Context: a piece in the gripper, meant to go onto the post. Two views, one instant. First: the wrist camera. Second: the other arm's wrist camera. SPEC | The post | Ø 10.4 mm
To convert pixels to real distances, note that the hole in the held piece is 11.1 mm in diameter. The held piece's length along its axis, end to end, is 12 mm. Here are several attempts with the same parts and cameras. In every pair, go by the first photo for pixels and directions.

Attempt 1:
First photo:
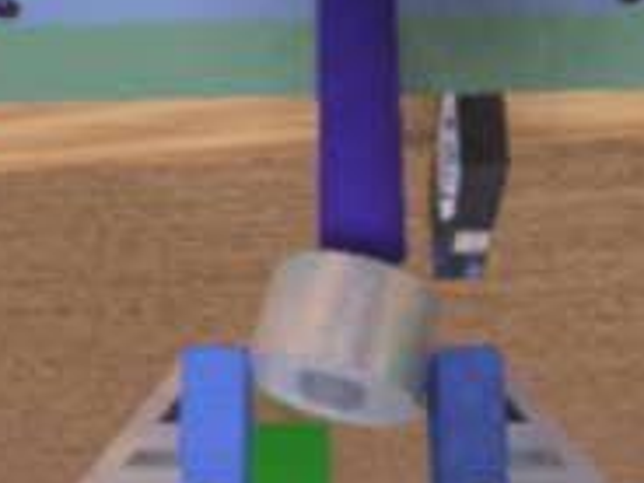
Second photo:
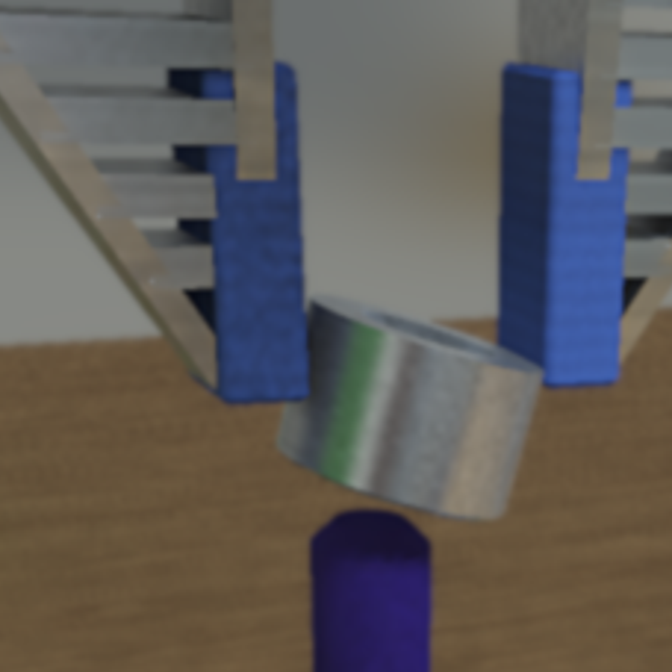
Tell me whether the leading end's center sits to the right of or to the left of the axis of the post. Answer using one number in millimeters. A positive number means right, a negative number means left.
-0.6

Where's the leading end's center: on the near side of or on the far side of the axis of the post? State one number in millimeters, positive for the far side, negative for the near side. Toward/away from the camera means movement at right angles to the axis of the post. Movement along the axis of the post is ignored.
-2.9
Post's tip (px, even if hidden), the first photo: (363, 272)

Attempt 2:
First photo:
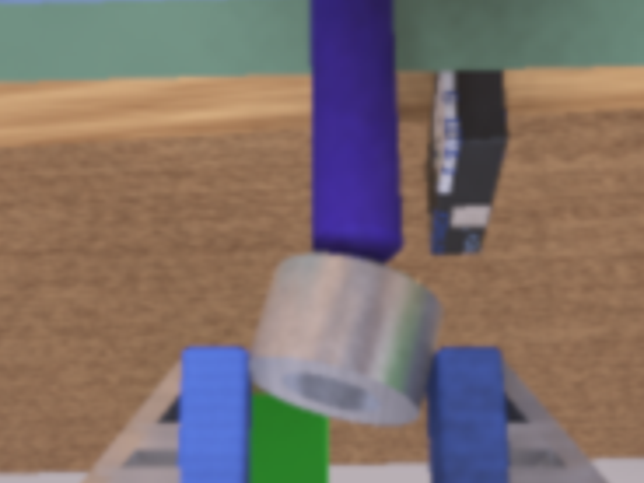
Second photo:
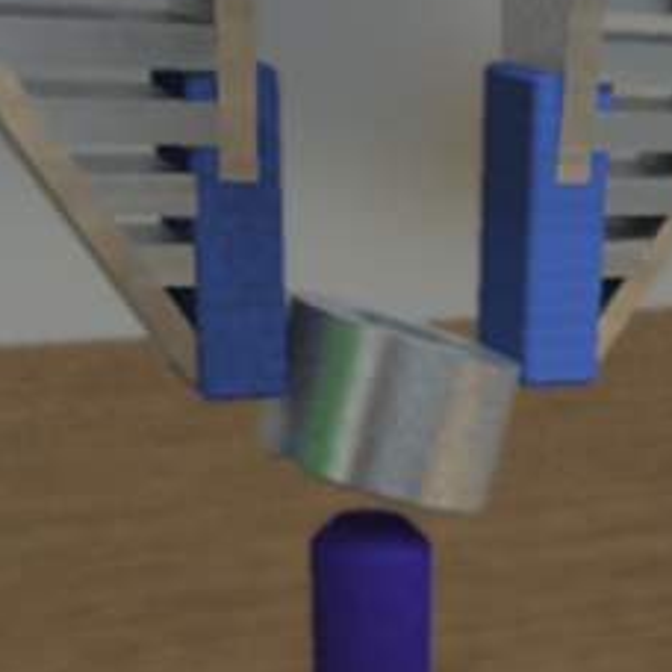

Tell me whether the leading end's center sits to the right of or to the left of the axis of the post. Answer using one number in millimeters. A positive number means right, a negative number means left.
0.0

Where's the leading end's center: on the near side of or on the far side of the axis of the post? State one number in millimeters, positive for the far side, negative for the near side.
0.0
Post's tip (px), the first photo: (358, 262)

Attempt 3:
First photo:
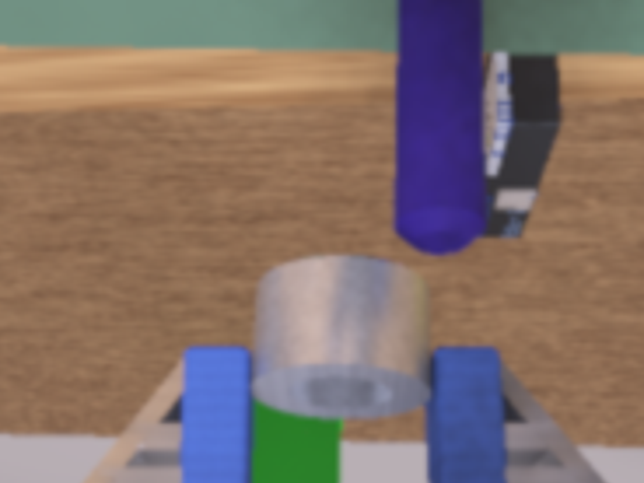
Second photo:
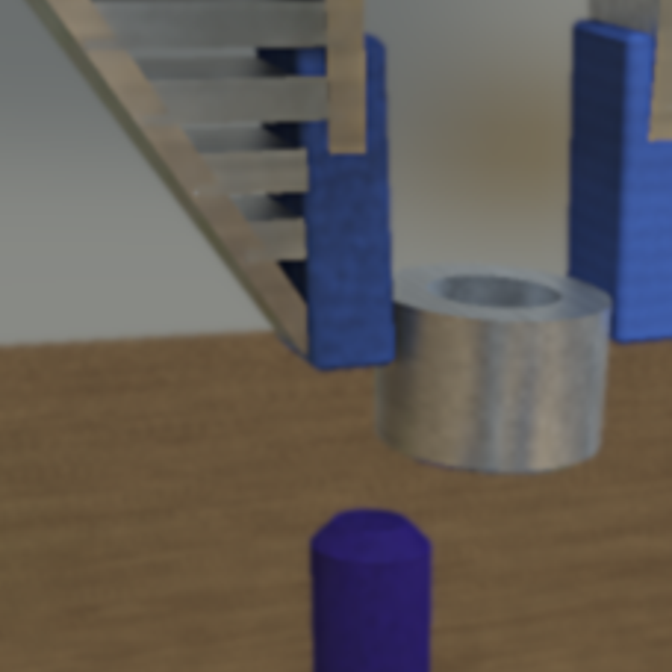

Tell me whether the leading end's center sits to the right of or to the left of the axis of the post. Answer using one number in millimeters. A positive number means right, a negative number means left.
-10.7

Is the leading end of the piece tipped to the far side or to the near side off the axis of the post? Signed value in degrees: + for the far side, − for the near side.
2
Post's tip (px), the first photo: (439, 243)
